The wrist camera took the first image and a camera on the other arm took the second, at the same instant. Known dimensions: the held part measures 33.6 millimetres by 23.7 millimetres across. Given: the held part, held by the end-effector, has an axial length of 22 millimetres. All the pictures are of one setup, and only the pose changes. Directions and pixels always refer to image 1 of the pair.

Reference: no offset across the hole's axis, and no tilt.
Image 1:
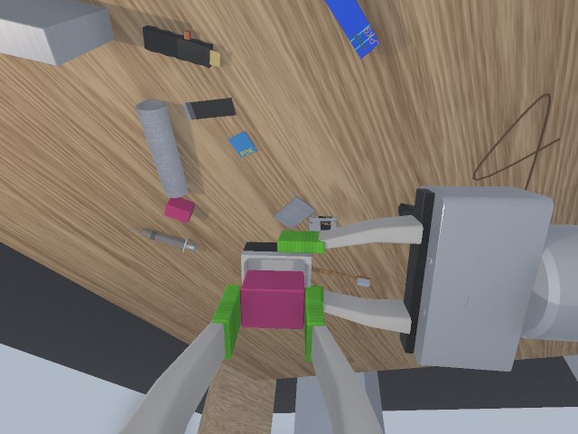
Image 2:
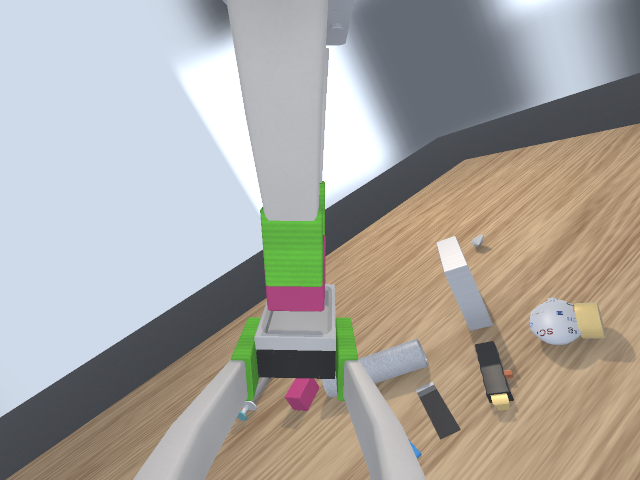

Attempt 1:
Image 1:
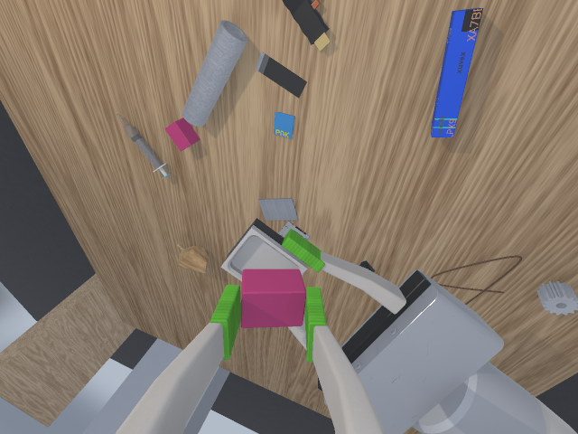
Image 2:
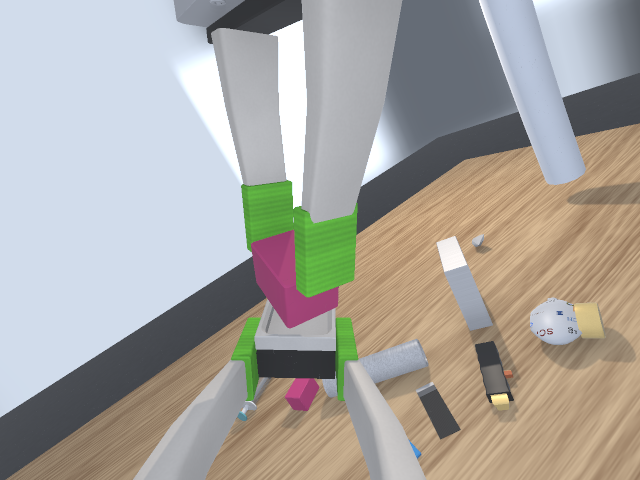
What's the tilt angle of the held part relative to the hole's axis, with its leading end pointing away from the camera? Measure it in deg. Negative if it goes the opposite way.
-5

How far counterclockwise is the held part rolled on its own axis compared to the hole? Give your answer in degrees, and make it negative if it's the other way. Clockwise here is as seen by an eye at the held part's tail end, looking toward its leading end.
33
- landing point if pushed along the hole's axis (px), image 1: [272, 275]

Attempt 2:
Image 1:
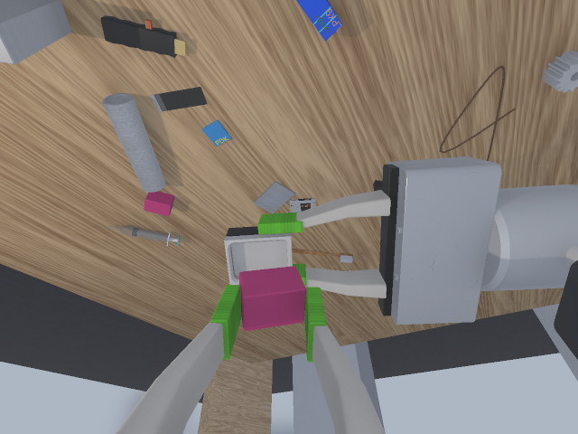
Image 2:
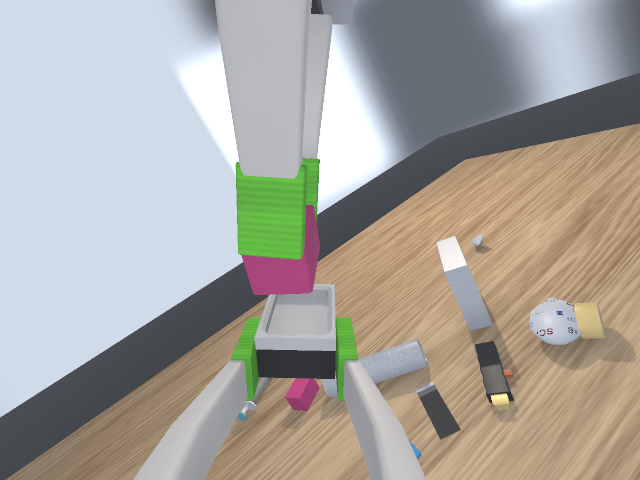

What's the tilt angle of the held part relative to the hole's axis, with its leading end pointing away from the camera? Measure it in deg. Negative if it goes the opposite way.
-6

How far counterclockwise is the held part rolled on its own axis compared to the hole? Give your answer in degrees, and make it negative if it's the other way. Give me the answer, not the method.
-4
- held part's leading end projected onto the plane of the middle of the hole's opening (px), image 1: [268, 265]

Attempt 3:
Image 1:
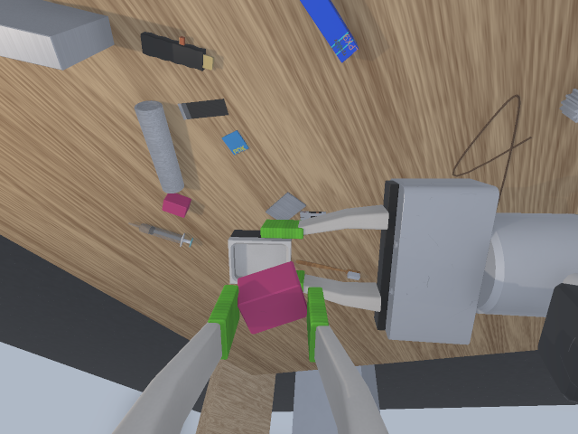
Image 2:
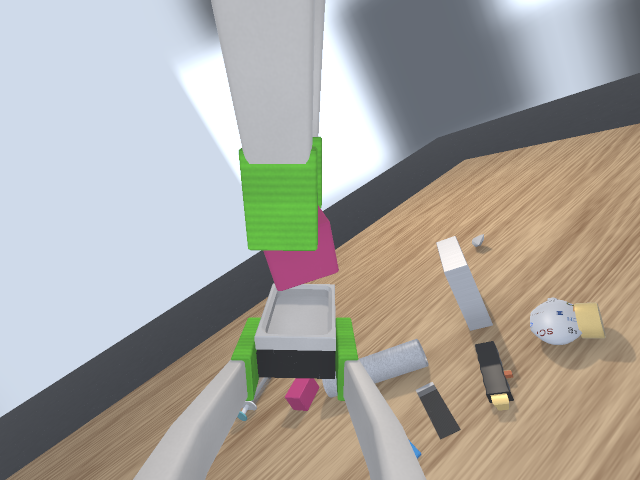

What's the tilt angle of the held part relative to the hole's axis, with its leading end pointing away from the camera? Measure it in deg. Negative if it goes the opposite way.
-8

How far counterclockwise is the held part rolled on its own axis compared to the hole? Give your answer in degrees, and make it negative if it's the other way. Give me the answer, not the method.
17
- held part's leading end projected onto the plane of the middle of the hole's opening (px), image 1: [274, 261]
